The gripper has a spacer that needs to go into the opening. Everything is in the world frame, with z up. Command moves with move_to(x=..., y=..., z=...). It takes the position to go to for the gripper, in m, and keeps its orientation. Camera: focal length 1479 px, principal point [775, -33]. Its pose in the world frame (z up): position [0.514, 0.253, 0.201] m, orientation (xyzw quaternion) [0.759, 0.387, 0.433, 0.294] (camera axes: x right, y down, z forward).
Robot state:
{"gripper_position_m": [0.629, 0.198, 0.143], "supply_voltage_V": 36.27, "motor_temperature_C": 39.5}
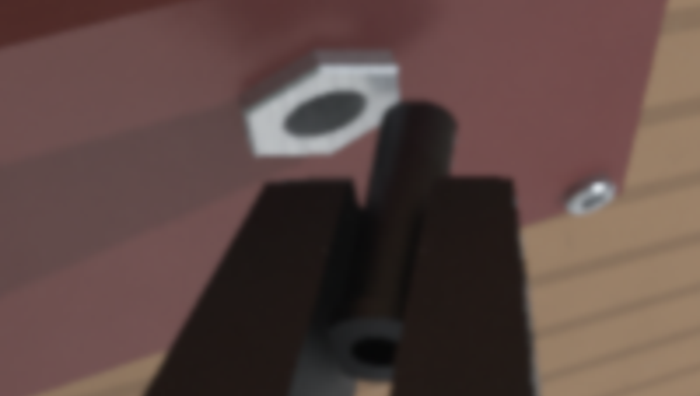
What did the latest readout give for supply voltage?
36.27 V
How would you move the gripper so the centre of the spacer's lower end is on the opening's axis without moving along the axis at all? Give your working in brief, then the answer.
Now at [0.629, 0.198, 0.143]
Move by [-0.005, -0.006, 0.000]
x: 0.629 - 0.005 = 0.624
y: 0.198 - 0.006 = 0.192
z: 0.143 + 0.000 = 0.143
Answer: move_to(x=0.624, y=0.192, z=0.143)
